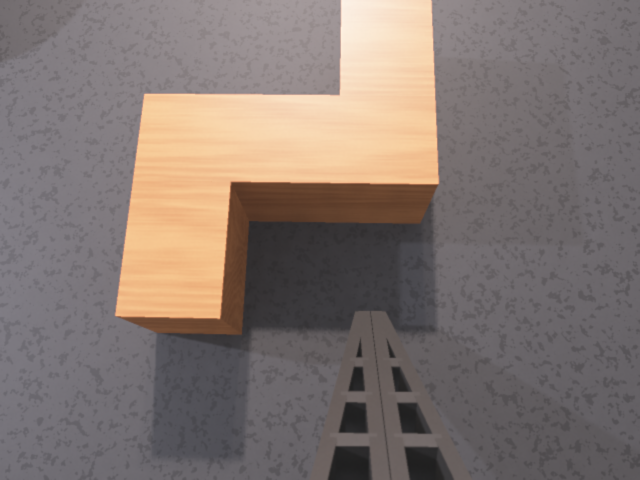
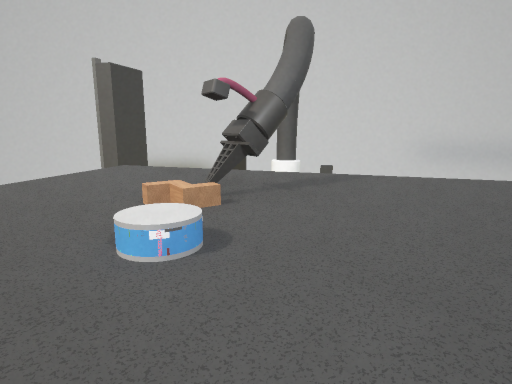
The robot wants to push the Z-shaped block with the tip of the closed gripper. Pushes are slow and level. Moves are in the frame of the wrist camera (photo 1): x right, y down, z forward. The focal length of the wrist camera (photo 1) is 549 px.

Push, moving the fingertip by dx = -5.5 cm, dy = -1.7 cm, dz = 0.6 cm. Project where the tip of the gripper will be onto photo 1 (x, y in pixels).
(184, 261)

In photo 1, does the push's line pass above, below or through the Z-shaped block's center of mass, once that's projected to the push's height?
Below it

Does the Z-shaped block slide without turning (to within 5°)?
No

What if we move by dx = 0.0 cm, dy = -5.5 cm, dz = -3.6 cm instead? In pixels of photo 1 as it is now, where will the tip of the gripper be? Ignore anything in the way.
(385, 93)

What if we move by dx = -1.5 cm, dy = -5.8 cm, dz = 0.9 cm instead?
(318, 123)

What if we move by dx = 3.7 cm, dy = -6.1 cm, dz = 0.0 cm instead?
(500, 107)
